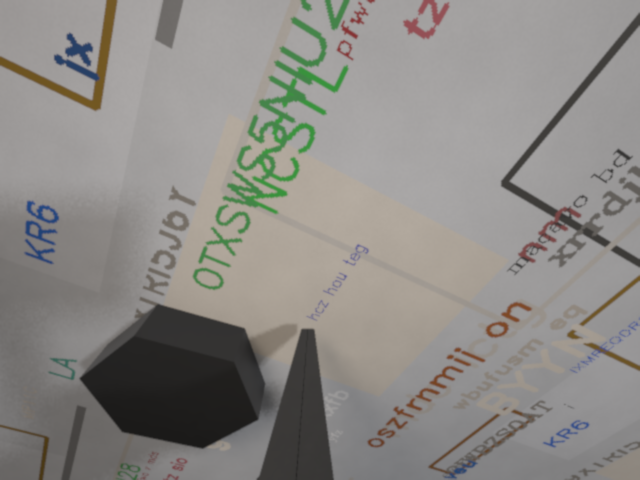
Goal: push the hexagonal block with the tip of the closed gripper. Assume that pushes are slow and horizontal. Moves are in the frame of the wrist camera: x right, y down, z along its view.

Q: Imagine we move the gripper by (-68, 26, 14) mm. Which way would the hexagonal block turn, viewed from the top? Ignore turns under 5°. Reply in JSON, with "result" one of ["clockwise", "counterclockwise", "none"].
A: {"result": "counterclockwise"}
